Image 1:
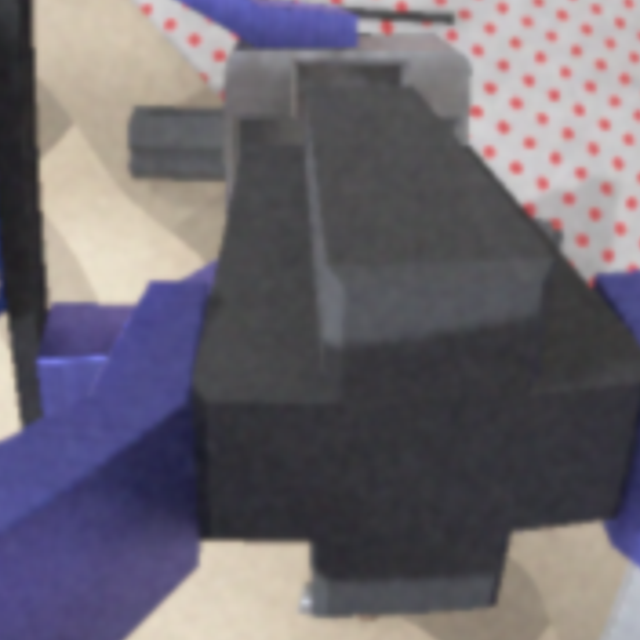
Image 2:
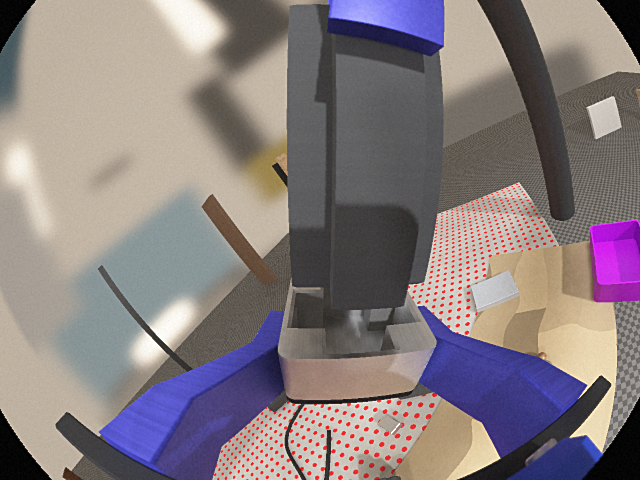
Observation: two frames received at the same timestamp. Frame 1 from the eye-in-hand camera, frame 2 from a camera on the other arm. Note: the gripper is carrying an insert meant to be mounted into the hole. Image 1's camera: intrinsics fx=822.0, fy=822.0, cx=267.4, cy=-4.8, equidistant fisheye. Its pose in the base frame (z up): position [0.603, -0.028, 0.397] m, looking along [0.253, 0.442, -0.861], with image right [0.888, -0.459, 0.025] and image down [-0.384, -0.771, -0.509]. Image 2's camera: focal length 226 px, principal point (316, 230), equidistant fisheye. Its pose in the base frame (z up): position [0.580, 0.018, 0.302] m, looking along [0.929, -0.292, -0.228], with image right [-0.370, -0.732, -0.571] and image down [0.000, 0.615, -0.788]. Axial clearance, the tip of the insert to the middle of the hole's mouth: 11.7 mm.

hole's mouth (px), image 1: (347, 171)
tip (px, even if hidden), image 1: (355, 194)
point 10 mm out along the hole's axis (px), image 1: (351, 189)
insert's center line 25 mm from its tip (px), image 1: (370, 252)
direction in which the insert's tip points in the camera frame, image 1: [0.02, -0.07, 1.00]
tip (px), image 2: (356, 273)
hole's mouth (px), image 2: (352, 306)
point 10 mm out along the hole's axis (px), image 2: (355, 279)
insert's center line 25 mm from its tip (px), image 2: (362, 188)
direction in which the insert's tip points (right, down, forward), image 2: [0.00, 0.95, 0.32]
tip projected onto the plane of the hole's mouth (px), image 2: (353, 305)
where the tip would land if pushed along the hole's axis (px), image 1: (349, 173)
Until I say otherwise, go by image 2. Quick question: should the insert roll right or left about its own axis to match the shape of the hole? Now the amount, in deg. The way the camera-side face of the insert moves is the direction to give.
0°
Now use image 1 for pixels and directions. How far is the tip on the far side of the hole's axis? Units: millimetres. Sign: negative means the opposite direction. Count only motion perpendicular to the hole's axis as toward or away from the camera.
+0.4
